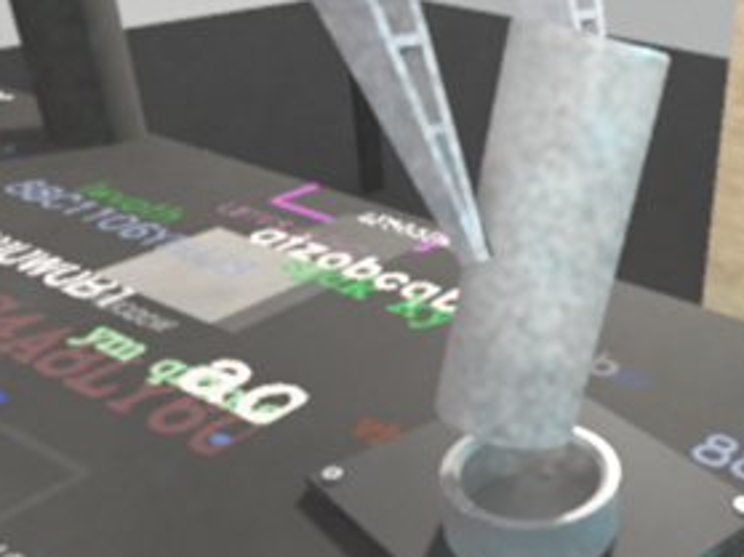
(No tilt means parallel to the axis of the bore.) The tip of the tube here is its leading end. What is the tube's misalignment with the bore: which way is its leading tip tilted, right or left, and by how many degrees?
Left, 12 degrees

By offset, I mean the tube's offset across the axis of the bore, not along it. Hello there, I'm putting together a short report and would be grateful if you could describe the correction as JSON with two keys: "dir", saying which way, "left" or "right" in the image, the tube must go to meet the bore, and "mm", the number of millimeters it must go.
{"dir": "right", "mm": 6.7}

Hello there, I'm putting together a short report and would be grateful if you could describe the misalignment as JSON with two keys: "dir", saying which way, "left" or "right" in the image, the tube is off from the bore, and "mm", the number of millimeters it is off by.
{"dir": "left", "mm": 6.7}

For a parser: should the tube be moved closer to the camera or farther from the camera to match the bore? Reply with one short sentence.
It should be moved closer to the camera.

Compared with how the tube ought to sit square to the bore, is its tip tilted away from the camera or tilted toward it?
Toward it

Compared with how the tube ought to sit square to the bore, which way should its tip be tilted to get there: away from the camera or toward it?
Away from the camera
